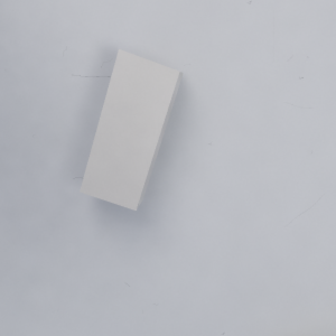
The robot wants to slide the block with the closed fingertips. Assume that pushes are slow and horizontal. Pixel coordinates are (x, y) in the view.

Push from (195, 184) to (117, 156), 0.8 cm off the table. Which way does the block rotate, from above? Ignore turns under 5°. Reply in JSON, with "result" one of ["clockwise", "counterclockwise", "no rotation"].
{"result": "clockwise"}

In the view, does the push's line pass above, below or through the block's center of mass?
Below it

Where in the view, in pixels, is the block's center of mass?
(132, 131)
